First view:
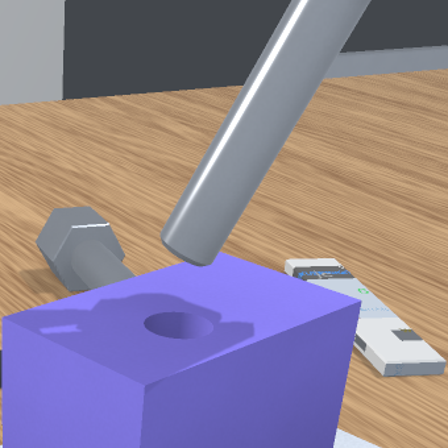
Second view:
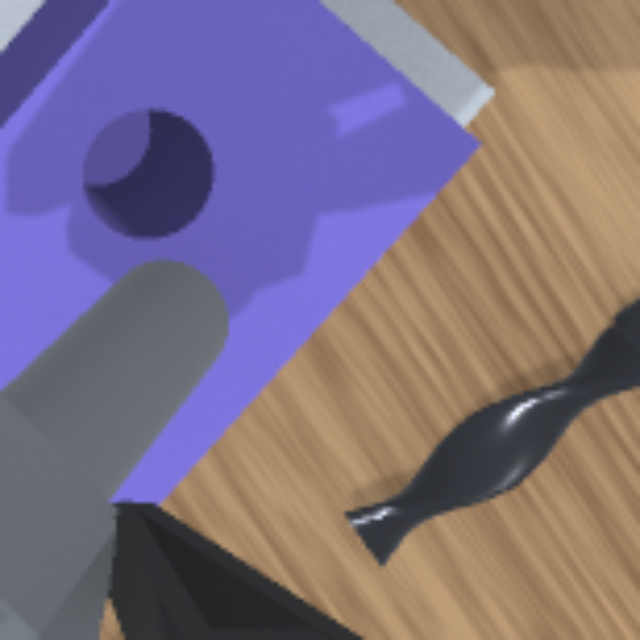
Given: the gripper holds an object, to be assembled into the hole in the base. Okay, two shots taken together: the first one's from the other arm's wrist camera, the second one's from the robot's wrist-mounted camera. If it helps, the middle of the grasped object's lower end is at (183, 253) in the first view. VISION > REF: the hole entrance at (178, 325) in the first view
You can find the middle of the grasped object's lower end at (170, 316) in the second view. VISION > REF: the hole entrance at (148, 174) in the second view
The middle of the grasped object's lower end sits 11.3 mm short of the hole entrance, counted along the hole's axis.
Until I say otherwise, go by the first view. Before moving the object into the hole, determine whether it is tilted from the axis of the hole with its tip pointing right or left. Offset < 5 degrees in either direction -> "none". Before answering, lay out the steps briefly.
Tip at (183, 253)
50 mm back along its center line: (310, 34)
If it were straight, that would be at (206, 5)
The difference has a component of 108.2 px right
At about 5.12 px/mm, that's 108.2 / 5.12 = 21.1 mm
Its back end leans asin(21.1 / 50) = 25° that way, so its tip points left
Answer: Left

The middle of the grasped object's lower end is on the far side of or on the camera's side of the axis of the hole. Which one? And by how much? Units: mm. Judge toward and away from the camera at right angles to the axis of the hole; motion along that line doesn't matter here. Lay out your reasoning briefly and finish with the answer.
The first view: tip at (183, 253), hole at (178, 325)
The second view: tip at (170, 316), hole at (148, 174)
Let g be the gap along the axis, d the offset away from the first view's camera, and s the offset to the right in the first view
s ≈ -0.5 mm
In the first view it looks 15.7 mm out along the axis: 0.93 g + 0.38 d = 15.7
In the second view it looks 10.4 mm across the axis (down is positive): 0.77 d + 0.64 s = 10.4
Solving: g = 11.2 mm, d = 13.9 mm
Answer: 13.9 mm to the far side
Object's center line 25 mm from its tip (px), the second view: (108, 385)
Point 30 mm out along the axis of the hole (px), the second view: (205, 222)
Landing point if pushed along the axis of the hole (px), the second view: (150, 293)
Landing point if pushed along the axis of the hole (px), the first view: (178, 301)
